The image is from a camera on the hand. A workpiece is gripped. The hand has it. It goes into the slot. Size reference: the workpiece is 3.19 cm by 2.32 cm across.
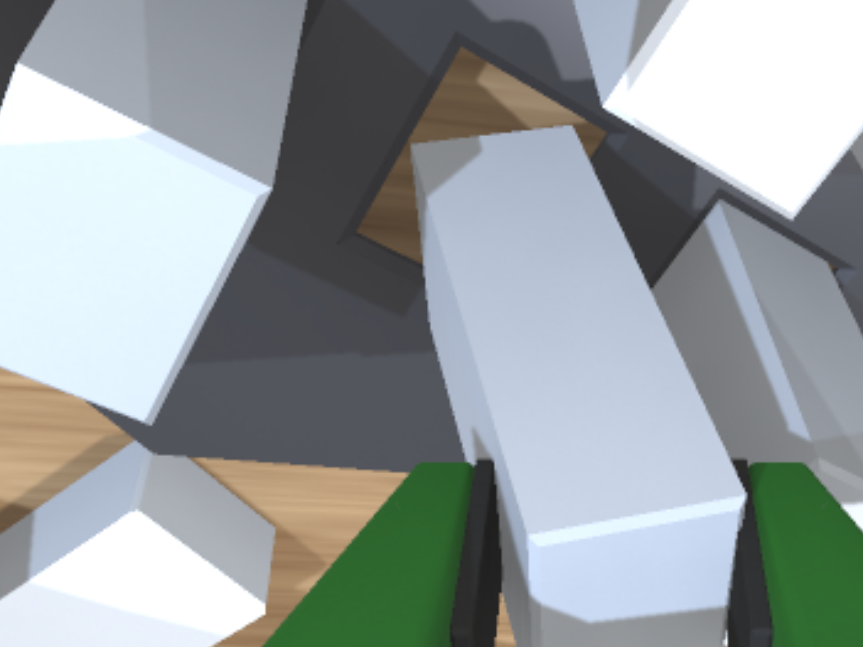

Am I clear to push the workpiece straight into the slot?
No. Tilt the workpiece's tail end 8 degrees left and 6 degrees to the near side, pivoting on its tip. Roll it 33 degrees clockwise, as seen from its tail end. Shift the workpiece 1.9 mm left and 4.5 mm to the near side. Then slide it straight in.

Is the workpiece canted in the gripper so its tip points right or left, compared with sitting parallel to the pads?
left
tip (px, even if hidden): [496, 226]
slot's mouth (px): [480, 190]
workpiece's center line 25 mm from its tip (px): [532, 328]
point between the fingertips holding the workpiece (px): [611, 517]
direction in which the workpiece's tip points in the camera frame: [-0.26, -0.72, 0.64]
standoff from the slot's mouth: 3.2 mm
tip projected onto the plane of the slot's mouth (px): [495, 216]
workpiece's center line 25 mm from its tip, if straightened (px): [505, 316]
